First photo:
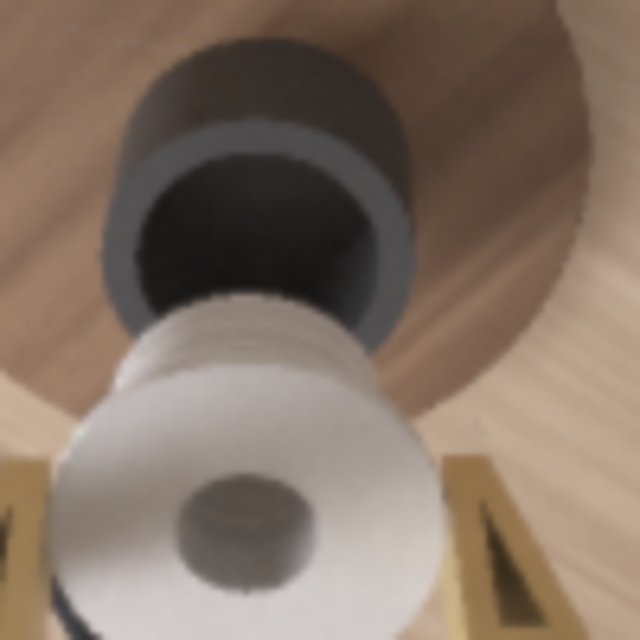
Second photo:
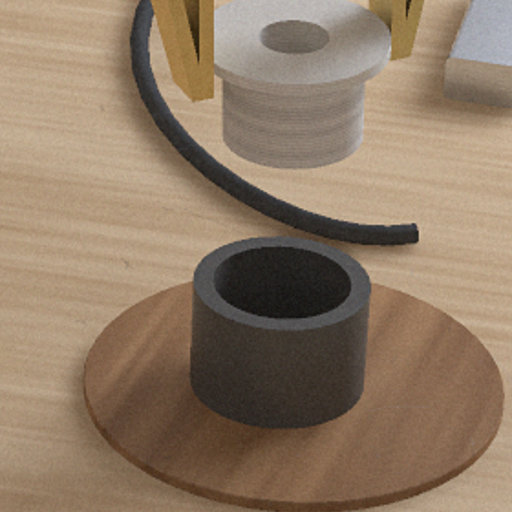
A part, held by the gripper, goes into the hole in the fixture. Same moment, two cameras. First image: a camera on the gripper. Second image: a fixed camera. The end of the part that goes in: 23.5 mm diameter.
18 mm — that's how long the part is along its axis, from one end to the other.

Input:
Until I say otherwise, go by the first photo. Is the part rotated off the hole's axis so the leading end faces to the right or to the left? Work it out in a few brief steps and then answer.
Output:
Leading end at (247, 414)
10 mm back along its center line: (247, 479)
If it were straight, that would be at (242, 479)
The difference has a component of 4.6 px to the right
At about 12.18 px/mm, that's 4.6 / 12.18 = 0.4 mm
Its rear end leans asin(0.4 / 10) = 2° that way, so its leading end points to the left
=> Left
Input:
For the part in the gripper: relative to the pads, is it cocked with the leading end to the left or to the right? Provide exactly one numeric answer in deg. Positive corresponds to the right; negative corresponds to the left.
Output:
0
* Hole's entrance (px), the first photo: (257, 262)
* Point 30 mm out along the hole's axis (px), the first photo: (245, 428)
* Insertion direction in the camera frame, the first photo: [0.03, -0.55, 0.83]
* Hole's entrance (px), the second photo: (282, 282)
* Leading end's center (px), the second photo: (292, 133)
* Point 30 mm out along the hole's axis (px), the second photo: (290, 128)
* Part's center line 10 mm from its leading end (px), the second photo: (293, 80)
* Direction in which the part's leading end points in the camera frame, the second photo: [-0.03, 0.80, 0.60]
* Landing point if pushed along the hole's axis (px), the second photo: (284, 285)
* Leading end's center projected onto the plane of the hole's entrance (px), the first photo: (259, 252)
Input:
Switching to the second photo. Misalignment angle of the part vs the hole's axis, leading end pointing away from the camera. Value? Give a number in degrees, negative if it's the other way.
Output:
1
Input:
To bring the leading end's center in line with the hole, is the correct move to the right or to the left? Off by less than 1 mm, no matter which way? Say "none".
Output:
none
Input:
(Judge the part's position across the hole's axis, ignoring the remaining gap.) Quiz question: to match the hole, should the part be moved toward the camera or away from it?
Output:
Away from it
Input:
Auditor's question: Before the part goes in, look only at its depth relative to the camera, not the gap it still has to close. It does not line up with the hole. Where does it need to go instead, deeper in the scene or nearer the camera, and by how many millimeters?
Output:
Deeper in the scene, 1.1 mm
